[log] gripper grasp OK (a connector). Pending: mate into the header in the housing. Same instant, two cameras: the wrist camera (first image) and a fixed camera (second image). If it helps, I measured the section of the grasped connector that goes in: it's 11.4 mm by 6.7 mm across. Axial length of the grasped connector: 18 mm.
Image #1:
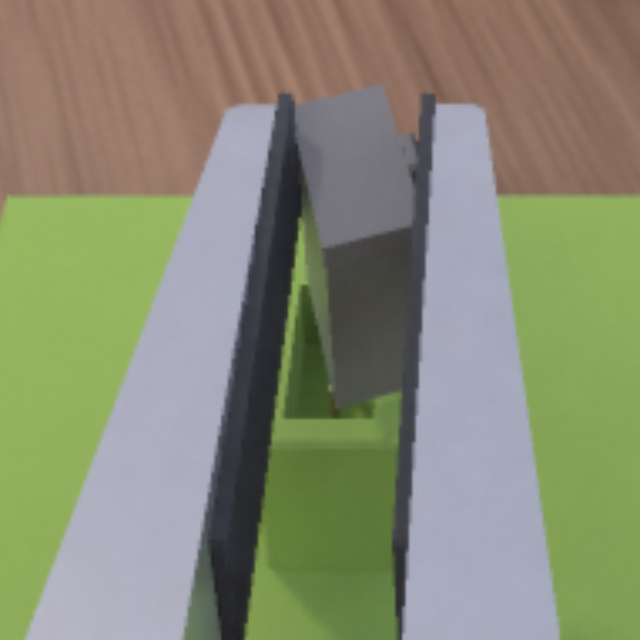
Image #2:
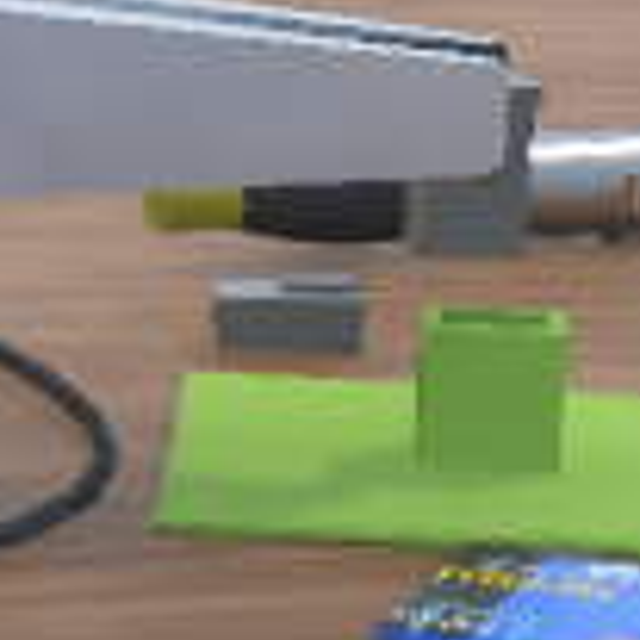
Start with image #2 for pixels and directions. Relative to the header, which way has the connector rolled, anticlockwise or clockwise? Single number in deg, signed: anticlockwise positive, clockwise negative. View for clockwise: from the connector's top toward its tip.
+17
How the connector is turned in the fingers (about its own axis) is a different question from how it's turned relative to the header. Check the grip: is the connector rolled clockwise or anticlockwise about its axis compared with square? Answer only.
anticlockwise
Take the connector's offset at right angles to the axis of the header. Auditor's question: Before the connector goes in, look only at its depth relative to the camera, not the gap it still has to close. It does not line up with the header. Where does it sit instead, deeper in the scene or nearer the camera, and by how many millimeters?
Nearer the camera, 3 mm
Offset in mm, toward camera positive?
3 mm
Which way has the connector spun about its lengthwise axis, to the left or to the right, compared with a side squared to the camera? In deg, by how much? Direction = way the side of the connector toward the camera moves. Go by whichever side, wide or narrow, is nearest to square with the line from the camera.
Hard to tell from this view: somewhere between 2° right and 30° right. I'd look again from closer, or from another side.
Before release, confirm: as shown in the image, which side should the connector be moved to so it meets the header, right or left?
Right
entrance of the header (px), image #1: (335, 349)
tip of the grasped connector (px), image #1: (364, 332)
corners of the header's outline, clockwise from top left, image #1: (299, 285), (384, 285), (373, 418), (282, 418)
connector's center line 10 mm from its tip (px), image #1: (359, 243)
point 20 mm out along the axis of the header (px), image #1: (322, 174)
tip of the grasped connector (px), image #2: (463, 252)
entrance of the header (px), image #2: (495, 318)
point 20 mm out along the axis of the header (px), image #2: (509, 137)
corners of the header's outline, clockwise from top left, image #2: (441, 308), (547, 314), (550, 327), (441, 321)
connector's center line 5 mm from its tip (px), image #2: (466, 207)
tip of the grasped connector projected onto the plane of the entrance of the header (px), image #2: (457, 321)
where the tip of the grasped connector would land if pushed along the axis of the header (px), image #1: (368, 397)
